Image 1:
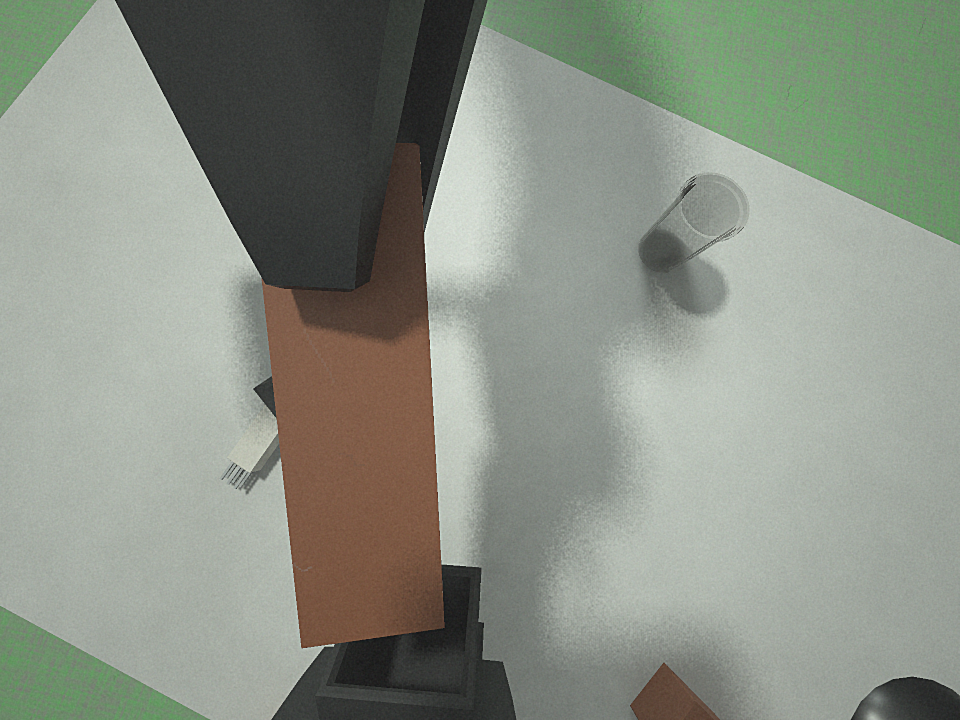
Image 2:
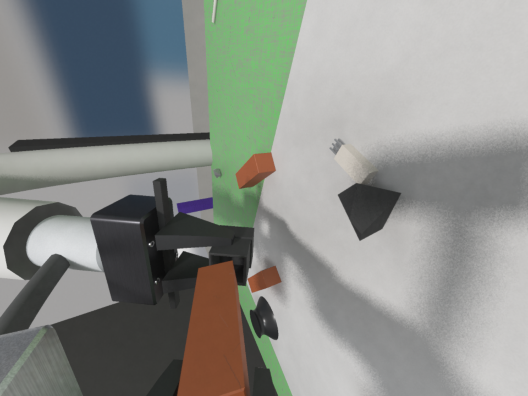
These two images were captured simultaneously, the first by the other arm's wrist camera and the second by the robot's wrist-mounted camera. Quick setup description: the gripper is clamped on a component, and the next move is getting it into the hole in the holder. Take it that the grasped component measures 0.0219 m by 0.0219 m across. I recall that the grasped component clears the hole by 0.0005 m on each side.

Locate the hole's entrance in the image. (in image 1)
(411, 620)

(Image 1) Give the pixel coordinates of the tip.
(383, 590)

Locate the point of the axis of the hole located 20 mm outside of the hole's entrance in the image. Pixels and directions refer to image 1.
(408, 547)

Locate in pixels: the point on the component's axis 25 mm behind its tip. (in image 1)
(373, 461)

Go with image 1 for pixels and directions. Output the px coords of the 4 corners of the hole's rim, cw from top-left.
(374, 566), (471, 574), (461, 691), (333, 679)

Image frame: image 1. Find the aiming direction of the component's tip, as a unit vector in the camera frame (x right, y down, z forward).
[0.04, 0.99, 0.13]

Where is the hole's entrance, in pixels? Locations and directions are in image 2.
(227, 270)

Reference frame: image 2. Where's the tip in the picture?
(218, 277)

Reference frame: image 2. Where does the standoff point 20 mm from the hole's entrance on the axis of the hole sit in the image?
(221, 291)

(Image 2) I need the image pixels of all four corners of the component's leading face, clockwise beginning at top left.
(199, 268), (231, 260), (237, 286), (206, 294)

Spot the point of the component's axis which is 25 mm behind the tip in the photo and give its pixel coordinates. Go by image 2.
(218, 306)

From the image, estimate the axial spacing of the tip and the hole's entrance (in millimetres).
12.6

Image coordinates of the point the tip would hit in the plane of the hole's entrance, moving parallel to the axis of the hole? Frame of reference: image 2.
(223, 265)

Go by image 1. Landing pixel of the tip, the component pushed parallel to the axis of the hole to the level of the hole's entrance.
(386, 634)

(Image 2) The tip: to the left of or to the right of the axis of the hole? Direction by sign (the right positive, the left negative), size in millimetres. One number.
-4.2

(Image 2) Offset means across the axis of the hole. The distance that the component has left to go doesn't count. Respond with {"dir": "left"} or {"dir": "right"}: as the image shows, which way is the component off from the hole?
{"dir": "left"}

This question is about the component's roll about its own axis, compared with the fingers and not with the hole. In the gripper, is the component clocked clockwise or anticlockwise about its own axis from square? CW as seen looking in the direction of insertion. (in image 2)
anticlockwise

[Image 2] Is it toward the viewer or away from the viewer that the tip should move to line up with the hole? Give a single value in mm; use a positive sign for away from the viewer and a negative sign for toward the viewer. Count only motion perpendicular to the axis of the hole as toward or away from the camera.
3.3

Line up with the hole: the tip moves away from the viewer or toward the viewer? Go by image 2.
away

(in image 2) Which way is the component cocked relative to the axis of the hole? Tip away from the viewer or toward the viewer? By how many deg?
9° away

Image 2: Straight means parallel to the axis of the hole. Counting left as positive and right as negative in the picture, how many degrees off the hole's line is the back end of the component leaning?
-12°

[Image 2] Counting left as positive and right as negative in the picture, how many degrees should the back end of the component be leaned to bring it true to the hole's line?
12°

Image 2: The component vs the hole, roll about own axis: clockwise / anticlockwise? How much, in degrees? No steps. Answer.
11° anticlockwise

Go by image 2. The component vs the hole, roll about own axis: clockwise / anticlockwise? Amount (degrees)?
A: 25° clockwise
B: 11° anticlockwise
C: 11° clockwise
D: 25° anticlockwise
B

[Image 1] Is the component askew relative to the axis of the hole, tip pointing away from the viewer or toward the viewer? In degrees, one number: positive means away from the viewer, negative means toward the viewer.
-15

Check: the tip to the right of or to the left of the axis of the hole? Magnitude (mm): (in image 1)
5.0 mm left

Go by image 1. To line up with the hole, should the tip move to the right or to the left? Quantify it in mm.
5.0 mm right
